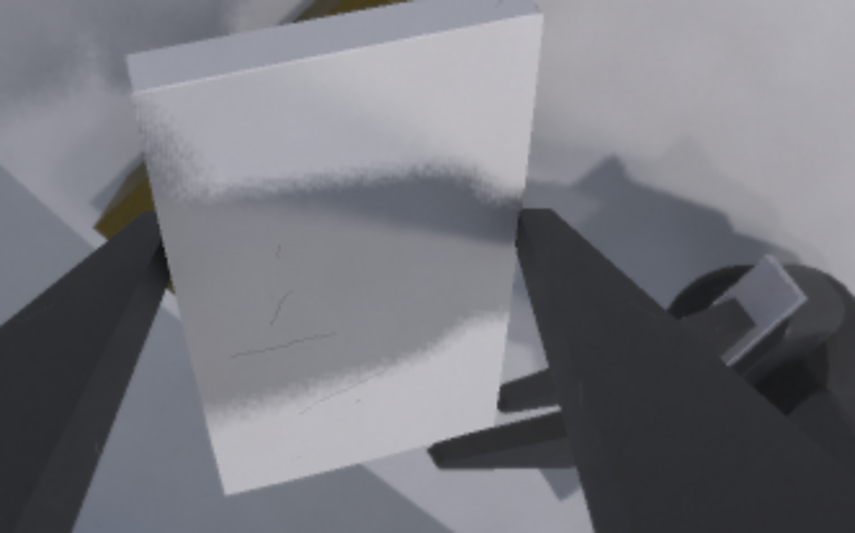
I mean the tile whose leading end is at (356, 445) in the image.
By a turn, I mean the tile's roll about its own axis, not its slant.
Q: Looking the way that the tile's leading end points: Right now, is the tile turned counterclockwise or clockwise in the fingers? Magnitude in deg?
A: 17 deg counterclockwise
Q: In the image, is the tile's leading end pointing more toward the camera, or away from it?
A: Away
